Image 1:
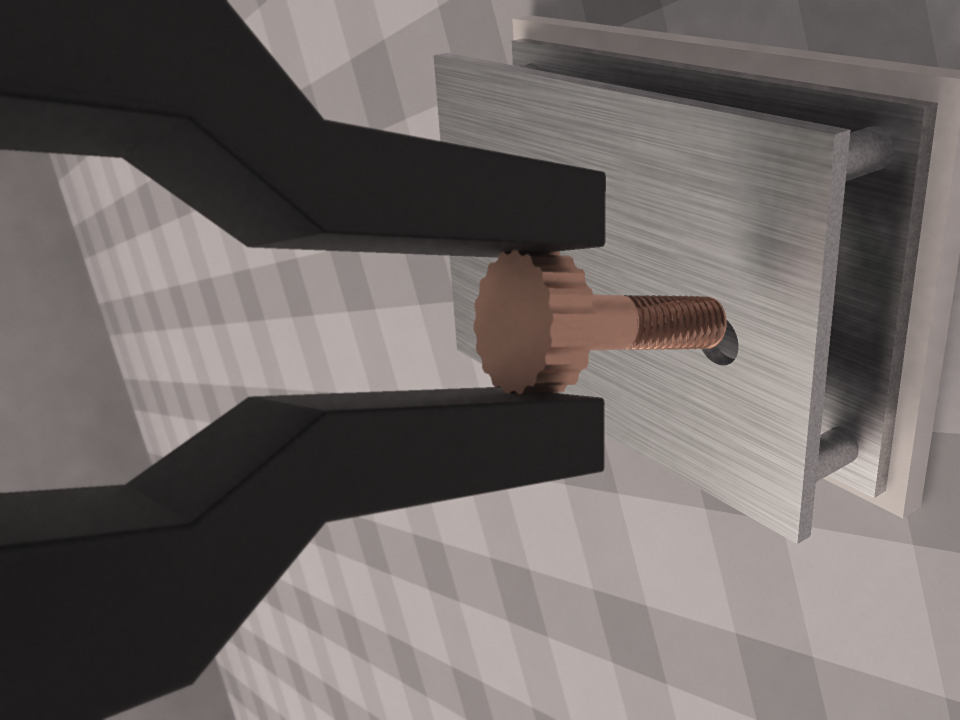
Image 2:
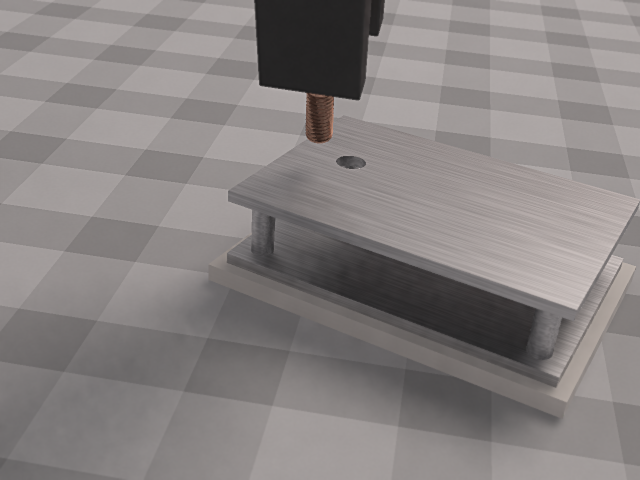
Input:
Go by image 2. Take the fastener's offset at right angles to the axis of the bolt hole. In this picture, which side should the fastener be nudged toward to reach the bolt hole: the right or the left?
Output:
It should be nudged toward the right.

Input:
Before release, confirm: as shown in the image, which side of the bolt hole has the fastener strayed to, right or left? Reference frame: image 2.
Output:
Left

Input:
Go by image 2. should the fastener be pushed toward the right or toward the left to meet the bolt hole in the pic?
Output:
toward the right

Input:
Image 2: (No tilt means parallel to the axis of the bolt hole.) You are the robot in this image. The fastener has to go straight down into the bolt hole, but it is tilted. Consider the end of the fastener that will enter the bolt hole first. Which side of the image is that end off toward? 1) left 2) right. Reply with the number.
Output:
2

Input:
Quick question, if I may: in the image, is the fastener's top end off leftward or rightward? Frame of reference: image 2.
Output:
It is off 1.7° leftward.

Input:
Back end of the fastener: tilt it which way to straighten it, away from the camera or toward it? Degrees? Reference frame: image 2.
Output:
Away from the camera, 16.6°

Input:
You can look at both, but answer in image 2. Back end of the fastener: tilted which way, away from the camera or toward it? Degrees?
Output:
Toward the camera, 16.6°

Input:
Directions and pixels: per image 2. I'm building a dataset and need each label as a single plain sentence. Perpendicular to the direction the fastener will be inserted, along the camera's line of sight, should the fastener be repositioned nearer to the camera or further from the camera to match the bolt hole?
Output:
It should be repositioned further from the camera.

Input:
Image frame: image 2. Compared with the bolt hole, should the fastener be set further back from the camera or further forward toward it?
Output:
Further back
